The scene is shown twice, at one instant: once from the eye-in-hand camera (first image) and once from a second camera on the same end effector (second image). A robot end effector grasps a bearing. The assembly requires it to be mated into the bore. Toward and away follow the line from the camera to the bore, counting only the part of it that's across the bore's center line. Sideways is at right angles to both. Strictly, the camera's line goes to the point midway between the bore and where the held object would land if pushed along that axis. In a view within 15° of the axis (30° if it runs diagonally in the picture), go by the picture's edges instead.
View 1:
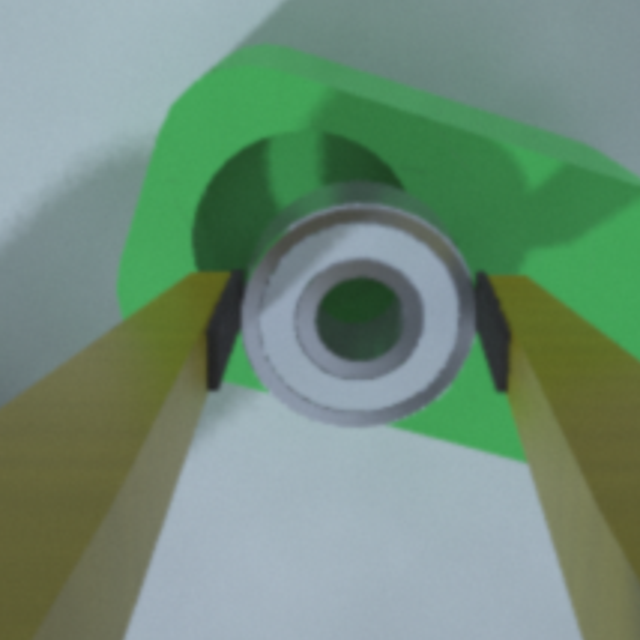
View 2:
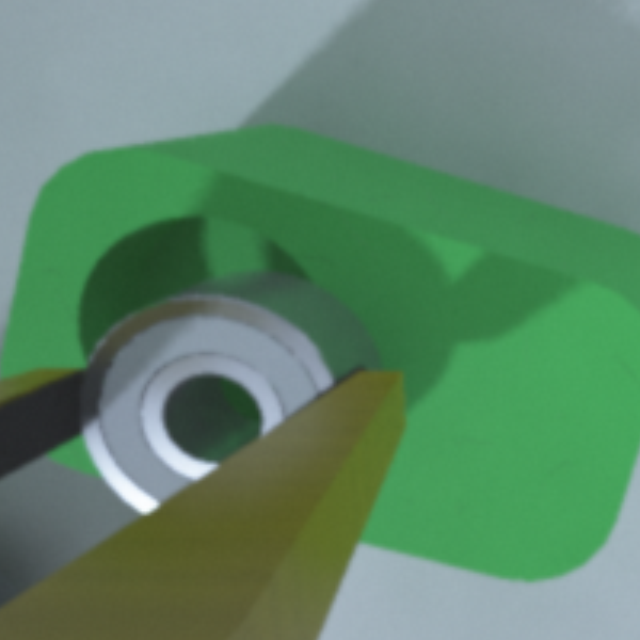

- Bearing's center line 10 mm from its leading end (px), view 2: (216, 416)
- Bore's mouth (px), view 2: (205, 334)
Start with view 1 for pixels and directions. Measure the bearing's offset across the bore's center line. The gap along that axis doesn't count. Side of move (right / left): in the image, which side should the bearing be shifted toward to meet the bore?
Left
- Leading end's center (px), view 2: (266, 382)
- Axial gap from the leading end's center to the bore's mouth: 0.2 mm
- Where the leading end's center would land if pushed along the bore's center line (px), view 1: (356, 284)
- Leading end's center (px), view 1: (356, 285)
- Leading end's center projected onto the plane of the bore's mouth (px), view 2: (267, 381)
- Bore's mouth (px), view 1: (305, 240)
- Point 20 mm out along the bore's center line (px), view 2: (78, 401)
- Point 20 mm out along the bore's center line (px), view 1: (301, 303)
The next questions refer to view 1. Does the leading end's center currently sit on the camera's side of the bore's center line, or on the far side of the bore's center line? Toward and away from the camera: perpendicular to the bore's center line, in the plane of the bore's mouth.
Far side
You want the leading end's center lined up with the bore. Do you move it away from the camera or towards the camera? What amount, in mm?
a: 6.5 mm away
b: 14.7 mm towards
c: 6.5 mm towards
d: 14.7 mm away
c
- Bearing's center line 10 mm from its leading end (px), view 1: (359, 317)
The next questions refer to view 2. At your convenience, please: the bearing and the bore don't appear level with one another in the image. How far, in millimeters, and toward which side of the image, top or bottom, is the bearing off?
Toward the bottom, 8.9 mm
